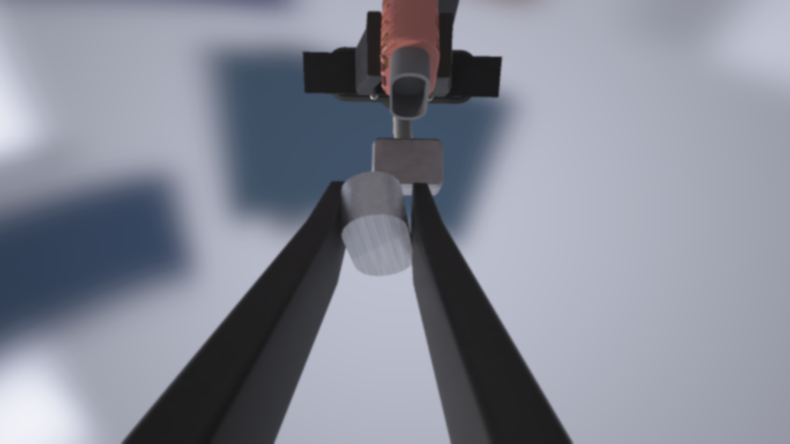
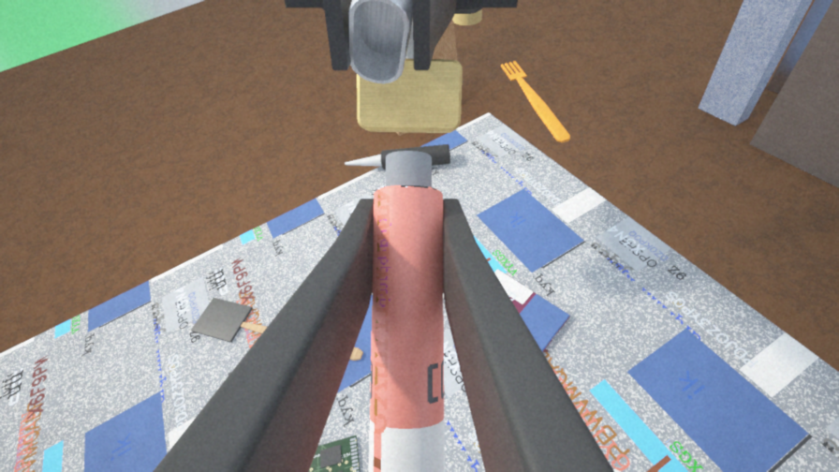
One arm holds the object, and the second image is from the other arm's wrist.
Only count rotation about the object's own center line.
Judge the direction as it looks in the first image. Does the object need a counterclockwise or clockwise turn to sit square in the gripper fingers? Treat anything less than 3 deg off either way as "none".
clockwise
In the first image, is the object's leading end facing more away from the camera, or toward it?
away
